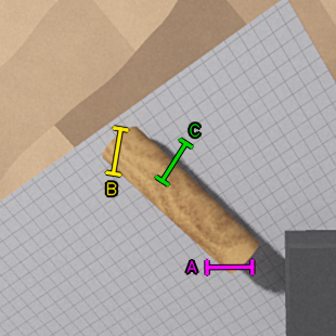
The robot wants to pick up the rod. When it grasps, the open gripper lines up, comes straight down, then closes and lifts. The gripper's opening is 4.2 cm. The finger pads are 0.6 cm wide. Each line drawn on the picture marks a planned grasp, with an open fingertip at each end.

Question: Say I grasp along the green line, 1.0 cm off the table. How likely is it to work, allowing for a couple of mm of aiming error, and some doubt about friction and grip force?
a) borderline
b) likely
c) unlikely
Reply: c
